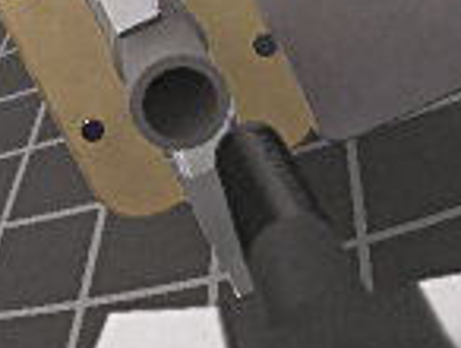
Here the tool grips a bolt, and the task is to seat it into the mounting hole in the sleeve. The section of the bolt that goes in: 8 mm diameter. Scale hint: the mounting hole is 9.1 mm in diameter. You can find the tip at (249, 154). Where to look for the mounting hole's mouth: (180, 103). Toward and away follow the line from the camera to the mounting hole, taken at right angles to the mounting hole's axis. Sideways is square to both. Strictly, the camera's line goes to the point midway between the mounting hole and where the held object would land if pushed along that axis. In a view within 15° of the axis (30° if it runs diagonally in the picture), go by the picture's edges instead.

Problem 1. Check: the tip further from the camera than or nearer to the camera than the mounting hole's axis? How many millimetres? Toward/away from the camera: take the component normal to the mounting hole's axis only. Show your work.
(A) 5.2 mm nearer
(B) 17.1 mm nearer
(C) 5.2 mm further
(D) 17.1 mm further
Tip at (249, 154), mounting hole at (180, 103)
Gap along the axis ≈ 11.0 mm
Pushed straight in, it lands at (232, 123)
Its miss has a component of 41.0 px further from the camera
Scale that way ≈ 7.84 px/mm
Offset = 41.0 / 7.84 = 5.2 mm
Answer: C
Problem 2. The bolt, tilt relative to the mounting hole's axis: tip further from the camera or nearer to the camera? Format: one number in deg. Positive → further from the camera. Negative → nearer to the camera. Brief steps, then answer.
If it were straight, the bolt would be seen about 23° from end-on
It's seen about 25° from end-on
Its tail end leans 25 - 23 = 2° further from the camera, so its tip points nearer to the camera
Answer: -2
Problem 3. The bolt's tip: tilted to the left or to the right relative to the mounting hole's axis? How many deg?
2° right
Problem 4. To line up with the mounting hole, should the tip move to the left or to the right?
left
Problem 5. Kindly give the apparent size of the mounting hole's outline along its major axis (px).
76
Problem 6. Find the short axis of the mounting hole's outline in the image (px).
72
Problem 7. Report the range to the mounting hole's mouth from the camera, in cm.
9.3 cm
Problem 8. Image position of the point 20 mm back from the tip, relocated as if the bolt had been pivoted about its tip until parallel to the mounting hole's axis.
(294, 233)
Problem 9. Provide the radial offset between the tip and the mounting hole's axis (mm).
6.9
